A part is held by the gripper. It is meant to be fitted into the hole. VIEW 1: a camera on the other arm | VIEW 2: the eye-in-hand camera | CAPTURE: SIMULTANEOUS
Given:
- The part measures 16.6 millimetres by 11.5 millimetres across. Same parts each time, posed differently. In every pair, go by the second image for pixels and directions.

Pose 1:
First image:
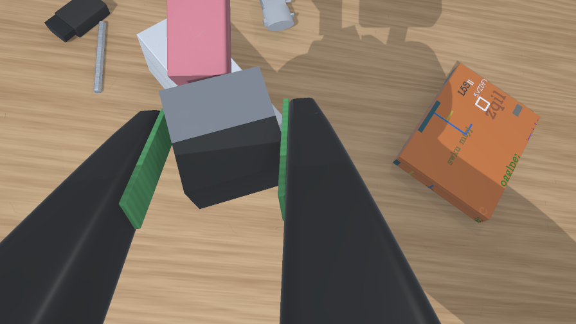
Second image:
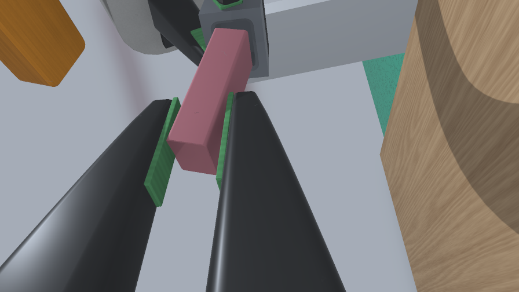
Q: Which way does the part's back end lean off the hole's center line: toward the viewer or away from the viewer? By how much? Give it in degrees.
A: Away, 18.9°
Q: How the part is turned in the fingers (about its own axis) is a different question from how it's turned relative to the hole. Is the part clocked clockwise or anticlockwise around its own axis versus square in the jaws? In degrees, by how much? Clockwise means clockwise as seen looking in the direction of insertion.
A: Clockwise, 2.6°
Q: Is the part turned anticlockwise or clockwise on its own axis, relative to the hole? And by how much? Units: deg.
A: Clockwise, 4.4°
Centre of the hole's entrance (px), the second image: (235, 47)
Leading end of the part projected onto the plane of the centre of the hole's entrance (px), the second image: (235, 40)

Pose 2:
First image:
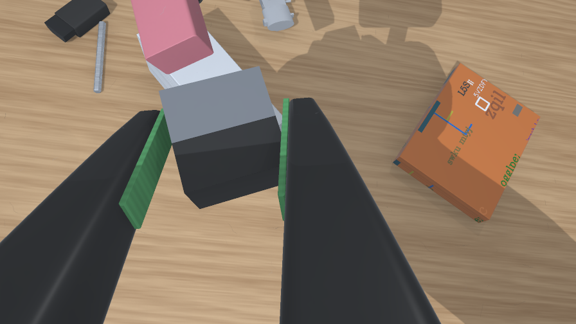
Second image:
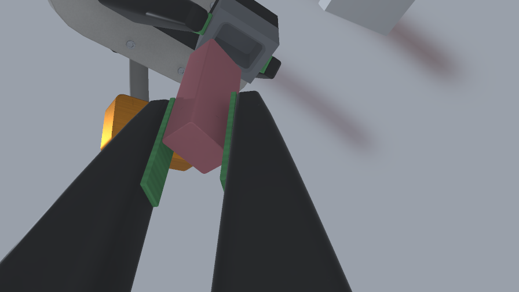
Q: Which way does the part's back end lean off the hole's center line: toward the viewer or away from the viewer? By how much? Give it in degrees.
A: Away, 0.4°
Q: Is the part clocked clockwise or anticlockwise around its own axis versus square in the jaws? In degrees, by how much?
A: Anticlockwise, 30.1°
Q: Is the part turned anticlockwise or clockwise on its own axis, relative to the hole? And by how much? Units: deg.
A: Clockwise, 19.6°
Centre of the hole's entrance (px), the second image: (236, 48)
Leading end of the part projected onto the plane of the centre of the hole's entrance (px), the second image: (219, 45)
